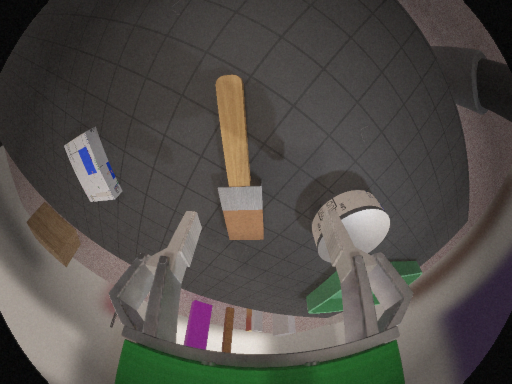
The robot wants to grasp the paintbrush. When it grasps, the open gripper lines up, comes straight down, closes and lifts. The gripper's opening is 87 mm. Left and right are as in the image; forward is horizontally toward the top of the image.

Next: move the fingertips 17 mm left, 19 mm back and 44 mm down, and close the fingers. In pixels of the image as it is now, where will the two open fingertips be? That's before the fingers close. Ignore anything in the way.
[198, 202] and [288, 202]

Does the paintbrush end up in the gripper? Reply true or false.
true
